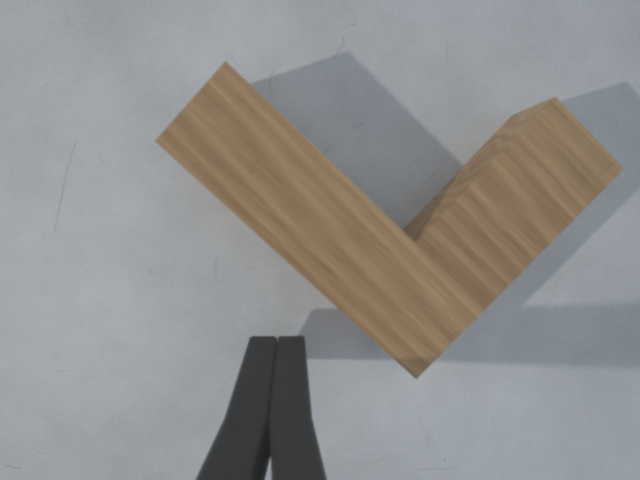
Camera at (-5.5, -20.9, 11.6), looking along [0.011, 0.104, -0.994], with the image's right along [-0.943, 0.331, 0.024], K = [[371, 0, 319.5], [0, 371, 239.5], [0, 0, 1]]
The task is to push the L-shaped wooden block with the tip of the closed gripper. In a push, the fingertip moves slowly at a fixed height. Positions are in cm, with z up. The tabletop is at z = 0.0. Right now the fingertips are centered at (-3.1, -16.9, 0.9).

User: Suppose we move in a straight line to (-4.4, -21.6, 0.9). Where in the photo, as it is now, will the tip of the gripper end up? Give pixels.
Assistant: (265, 193)

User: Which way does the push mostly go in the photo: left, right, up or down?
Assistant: up

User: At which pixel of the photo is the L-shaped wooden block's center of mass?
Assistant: (386, 218)

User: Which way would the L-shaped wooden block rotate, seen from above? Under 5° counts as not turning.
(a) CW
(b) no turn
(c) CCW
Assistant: a

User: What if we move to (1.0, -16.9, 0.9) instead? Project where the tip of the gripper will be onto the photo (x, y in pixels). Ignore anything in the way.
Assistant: (149, 400)
